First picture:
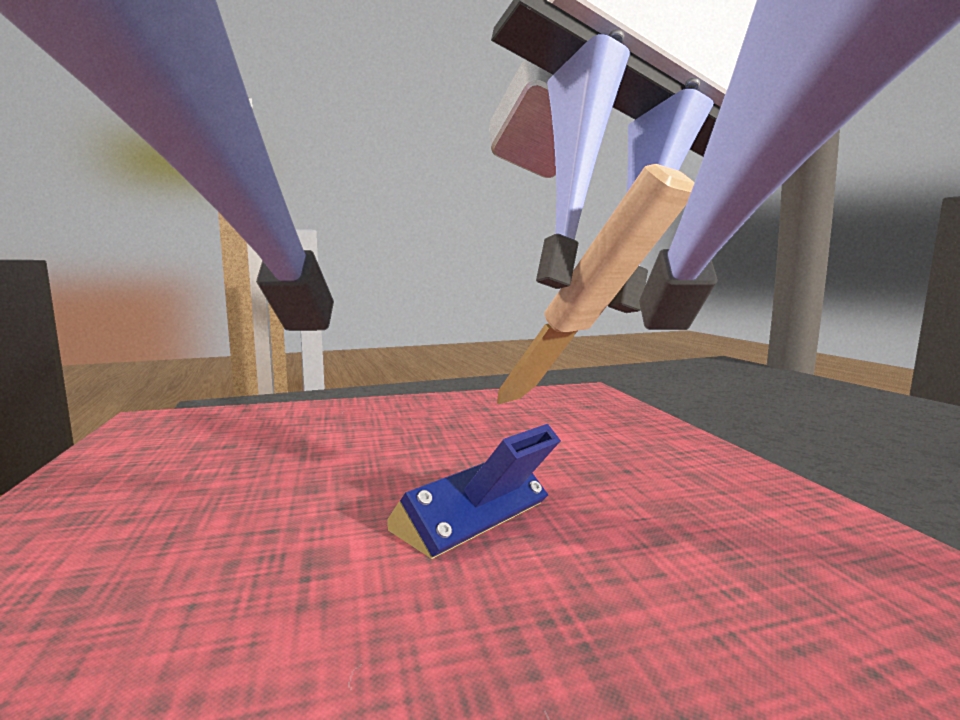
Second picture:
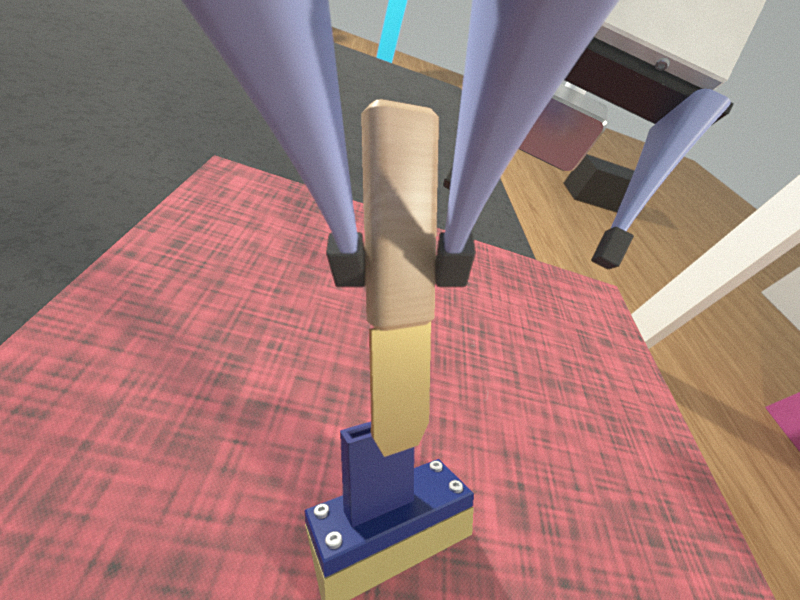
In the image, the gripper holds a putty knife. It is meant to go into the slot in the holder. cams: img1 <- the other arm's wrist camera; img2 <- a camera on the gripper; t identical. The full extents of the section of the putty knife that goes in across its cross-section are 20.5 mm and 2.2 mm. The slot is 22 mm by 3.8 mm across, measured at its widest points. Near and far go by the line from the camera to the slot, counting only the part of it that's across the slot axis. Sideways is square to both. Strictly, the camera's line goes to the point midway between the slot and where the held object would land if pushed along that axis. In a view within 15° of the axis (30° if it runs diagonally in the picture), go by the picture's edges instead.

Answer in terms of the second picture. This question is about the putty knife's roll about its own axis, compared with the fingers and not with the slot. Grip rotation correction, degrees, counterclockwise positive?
-28°

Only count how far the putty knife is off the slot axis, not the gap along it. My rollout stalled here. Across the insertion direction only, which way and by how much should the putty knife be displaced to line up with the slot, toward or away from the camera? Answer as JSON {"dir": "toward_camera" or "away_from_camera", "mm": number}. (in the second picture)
{"dir": "away_from_camera", "mm": 17.2}

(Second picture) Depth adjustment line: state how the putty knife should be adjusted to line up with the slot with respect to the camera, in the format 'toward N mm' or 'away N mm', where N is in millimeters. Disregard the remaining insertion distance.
away 17.2 mm

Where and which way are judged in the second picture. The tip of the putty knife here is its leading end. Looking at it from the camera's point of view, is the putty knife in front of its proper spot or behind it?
front

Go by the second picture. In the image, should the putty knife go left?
Yes
